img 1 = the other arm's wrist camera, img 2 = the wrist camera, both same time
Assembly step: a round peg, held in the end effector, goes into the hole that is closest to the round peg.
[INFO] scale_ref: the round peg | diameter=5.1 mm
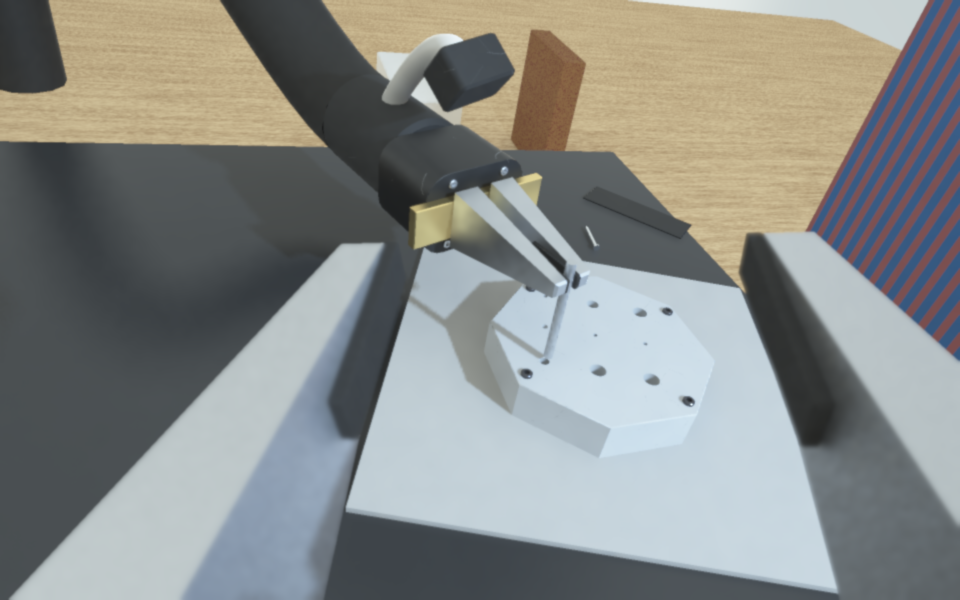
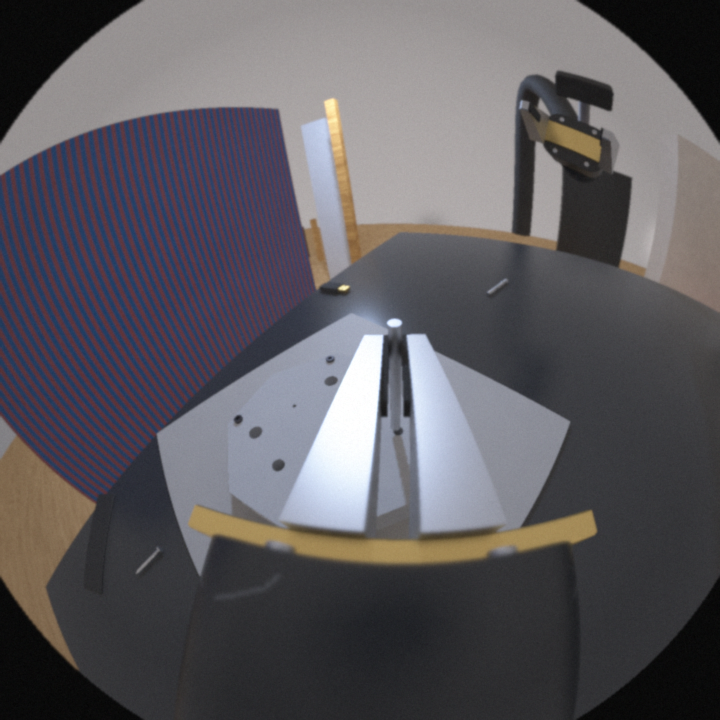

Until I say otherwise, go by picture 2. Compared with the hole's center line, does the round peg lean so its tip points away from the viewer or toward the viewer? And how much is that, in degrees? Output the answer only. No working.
0°
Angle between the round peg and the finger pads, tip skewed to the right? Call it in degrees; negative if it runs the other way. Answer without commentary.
0
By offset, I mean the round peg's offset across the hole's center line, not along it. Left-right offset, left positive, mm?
1 mm
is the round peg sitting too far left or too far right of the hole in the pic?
too far left
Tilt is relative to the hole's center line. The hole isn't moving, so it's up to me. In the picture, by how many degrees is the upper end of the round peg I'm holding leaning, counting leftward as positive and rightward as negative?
-2°
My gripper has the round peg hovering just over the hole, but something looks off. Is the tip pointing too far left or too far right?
Too far left.
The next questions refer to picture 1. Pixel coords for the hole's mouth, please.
(544, 361)
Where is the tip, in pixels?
(548, 355)
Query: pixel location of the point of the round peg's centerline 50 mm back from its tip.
(567, 281)
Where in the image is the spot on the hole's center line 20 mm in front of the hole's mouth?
(552, 332)
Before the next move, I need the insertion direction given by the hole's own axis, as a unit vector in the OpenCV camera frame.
[-0.14, 0.78, 0.60]
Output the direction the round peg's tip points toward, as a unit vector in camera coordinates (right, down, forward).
[-0.12, 0.77, 0.63]
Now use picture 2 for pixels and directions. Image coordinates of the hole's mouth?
(398, 431)
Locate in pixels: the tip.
(395, 426)
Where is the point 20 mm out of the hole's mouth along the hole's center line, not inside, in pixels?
(397, 407)
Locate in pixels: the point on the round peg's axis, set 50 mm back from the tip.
(395, 349)
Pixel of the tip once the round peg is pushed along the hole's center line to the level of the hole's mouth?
(395, 430)
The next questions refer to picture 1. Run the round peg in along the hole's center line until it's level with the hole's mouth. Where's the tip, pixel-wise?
(546, 360)
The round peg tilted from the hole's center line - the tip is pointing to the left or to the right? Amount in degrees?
Right, 1°
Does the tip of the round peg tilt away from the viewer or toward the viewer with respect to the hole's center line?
Away
